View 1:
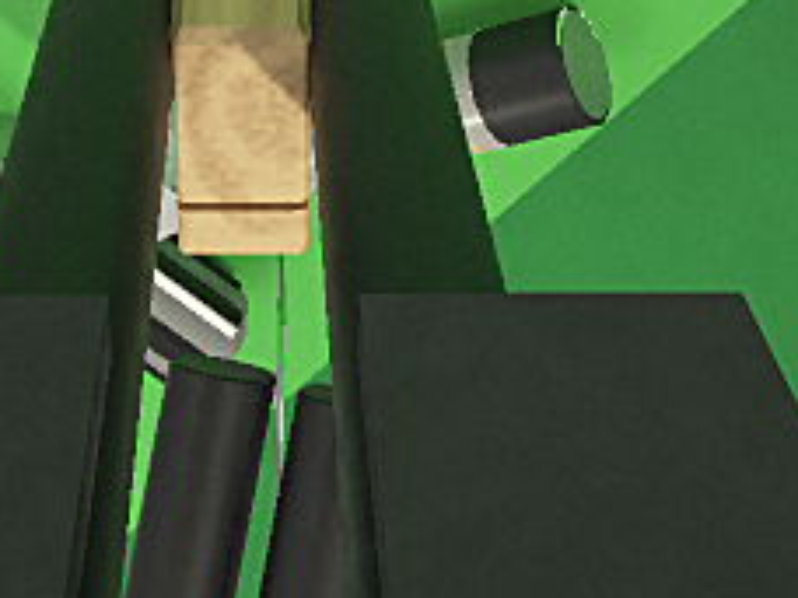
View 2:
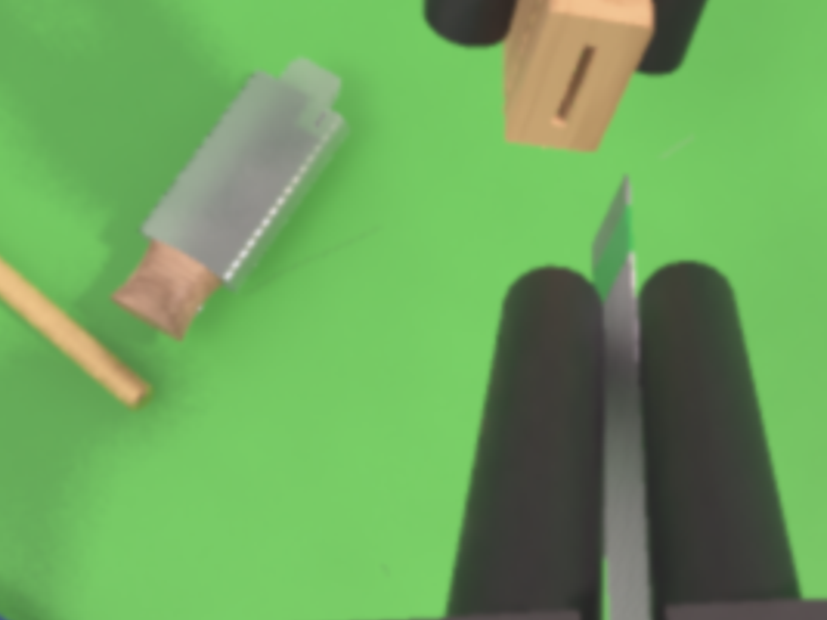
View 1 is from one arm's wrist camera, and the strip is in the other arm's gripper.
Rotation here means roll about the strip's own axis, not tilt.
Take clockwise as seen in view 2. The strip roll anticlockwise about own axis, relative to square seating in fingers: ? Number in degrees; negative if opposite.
-18
